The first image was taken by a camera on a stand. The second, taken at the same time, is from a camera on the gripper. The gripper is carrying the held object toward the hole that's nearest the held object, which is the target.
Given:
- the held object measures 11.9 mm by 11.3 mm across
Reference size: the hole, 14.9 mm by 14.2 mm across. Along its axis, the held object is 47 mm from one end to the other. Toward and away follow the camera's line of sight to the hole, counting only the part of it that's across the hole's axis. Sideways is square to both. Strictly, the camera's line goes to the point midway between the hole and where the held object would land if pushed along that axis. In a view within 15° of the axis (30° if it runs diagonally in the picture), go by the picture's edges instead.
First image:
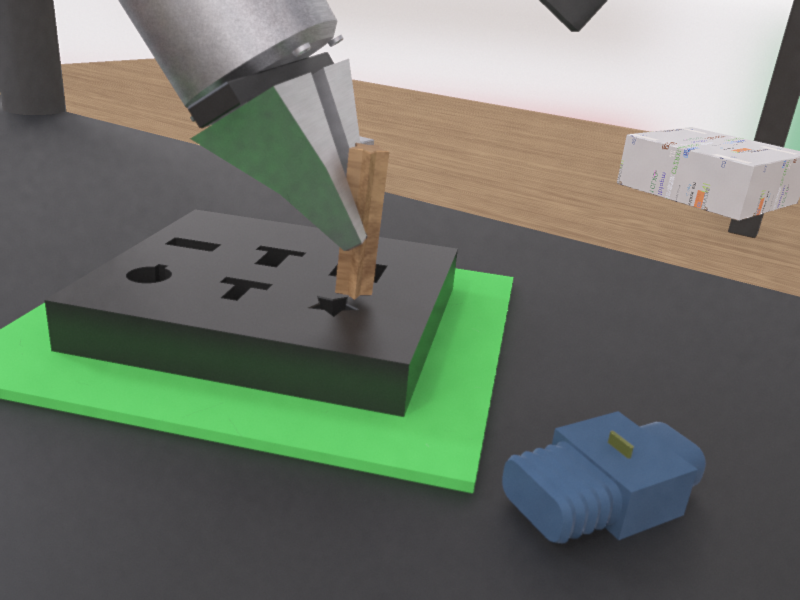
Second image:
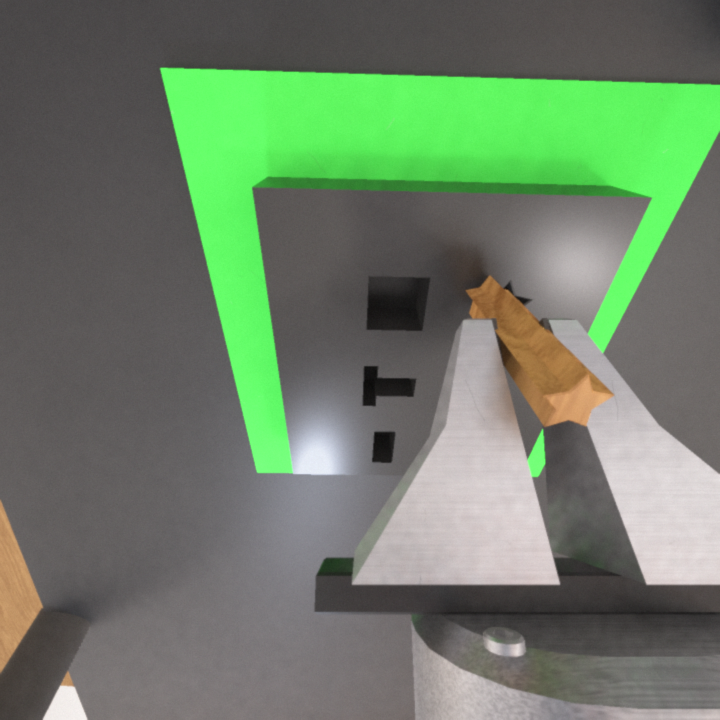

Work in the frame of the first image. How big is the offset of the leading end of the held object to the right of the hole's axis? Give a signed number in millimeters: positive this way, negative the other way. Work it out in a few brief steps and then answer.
Tip at (353, 291), hole at (333, 305)
Gap along the axis ≈ 2.4 mm
Pushed straight in, it lands at (352, 298)
Its miss has a component of 19.2 px to the right
Scale that way ≈ 3.13 px/mm
Offset = 19.2 / 3.13 = 6.1 mm
Answer: 6.1
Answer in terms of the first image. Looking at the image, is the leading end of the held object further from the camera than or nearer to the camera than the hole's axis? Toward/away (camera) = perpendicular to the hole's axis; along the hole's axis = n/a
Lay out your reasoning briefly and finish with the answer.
The first image: tip at (353, 291), hole at (333, 305)
The second image: tip at (485, 296), hole at (503, 307)
Let g be the gap along the axis, d the offset away from the first image's camera, and s the offset to the right in the first image
s ≈ 6.1 mm
In the first image it looks 4.6 mm out along the axis: 0.91 g + 0.42 d - 0.01 s = 4.6
In the second image it looks -2.1 mm across the axis (right is positive): -0.88 d + 0.48 s = -2.1
Solving: g = 2.5 mm, d = 5.7 mm
Answer: further
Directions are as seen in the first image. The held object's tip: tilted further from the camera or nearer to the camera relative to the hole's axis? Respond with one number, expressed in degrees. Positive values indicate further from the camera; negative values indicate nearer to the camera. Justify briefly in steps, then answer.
If it were straight, the held object would be seen about 66° from end-on
It's seen about 65° from end-on
Its rear end leans 66 - 65 = 1° nearer to the camera, so its tip points further from the camera
Answer: 1
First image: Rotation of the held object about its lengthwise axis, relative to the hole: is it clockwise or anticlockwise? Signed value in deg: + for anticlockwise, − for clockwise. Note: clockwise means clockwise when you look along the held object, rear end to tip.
1
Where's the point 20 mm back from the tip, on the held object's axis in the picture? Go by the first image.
(359, 234)
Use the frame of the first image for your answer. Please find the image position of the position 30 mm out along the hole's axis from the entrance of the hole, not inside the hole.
(337, 214)
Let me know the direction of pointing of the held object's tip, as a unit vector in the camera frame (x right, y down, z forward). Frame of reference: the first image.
[-0.13, 0.89, 0.44]
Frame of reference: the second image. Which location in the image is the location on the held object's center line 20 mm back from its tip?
(512, 329)
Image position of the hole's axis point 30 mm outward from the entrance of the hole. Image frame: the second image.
(548, 368)
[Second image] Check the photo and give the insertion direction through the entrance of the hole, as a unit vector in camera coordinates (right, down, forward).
[0.00, -0.58, 0.81]
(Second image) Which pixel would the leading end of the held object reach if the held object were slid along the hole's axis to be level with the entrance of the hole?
(482, 292)
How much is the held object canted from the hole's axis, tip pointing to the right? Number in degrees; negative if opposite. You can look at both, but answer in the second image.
-2
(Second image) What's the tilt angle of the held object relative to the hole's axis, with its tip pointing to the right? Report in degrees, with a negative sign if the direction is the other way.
-2
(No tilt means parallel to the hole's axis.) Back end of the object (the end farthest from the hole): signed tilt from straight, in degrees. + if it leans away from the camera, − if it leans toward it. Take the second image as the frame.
-2°
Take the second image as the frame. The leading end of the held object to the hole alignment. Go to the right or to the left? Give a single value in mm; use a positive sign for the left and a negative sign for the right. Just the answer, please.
-2.2
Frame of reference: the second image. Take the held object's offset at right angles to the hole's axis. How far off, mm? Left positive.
2.2 mm
